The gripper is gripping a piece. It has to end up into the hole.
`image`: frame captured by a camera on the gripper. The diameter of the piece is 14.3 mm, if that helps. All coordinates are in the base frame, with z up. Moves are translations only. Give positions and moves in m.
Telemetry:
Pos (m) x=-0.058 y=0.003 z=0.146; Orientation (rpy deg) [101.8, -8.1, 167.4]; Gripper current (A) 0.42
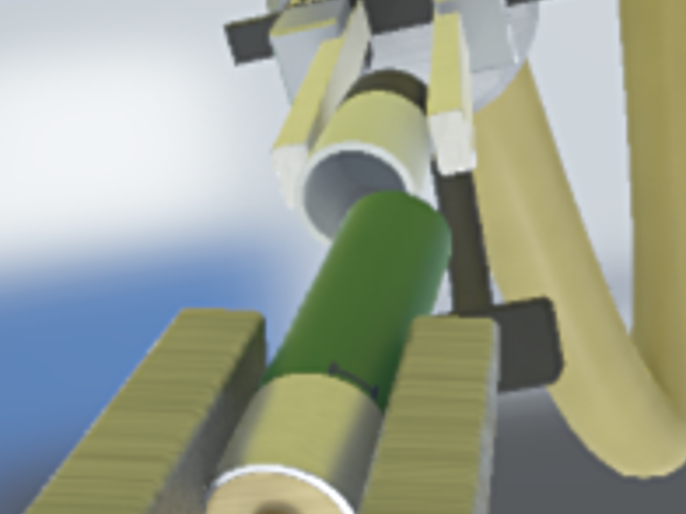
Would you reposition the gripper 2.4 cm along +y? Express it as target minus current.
x=0.000 y=0.024 z=0.000
